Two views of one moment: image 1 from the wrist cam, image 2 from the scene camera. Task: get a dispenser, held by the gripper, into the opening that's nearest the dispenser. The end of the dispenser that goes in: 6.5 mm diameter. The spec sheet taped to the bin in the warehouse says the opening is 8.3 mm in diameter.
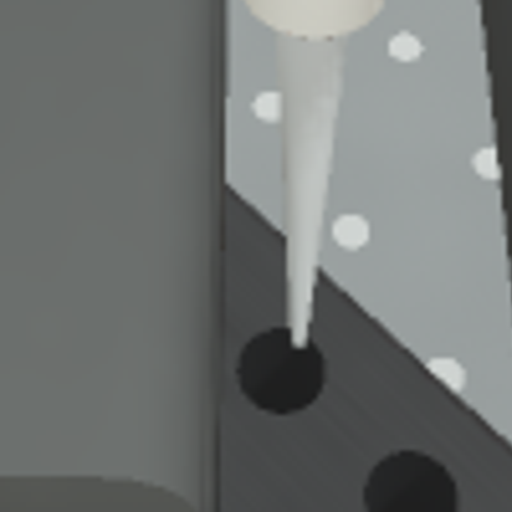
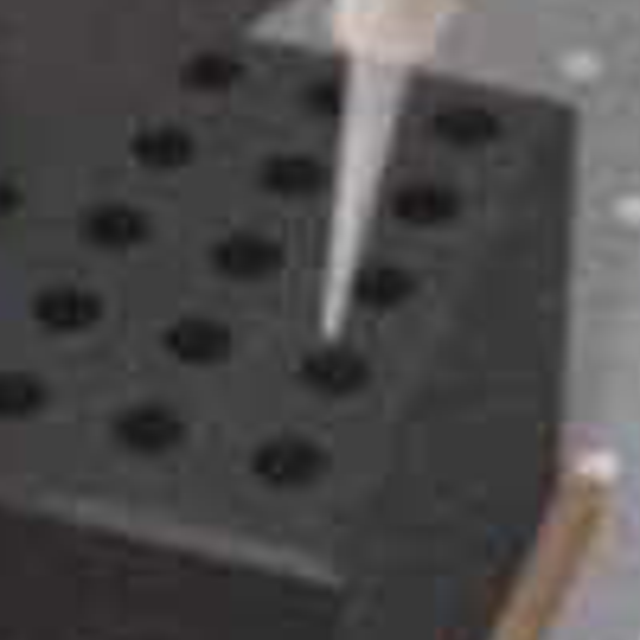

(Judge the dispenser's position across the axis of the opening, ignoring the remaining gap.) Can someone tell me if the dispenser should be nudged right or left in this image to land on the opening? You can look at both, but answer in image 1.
It should be nudged left.
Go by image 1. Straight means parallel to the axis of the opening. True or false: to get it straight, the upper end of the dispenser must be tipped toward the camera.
True
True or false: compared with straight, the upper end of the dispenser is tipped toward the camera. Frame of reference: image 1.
False
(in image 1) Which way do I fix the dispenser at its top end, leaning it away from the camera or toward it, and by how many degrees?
Toward the camera, 9°
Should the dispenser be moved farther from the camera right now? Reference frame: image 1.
Yes
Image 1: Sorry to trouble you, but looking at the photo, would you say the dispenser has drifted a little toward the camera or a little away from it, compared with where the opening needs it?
toward
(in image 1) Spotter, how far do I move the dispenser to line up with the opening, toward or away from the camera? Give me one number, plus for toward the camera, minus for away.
-2 mm
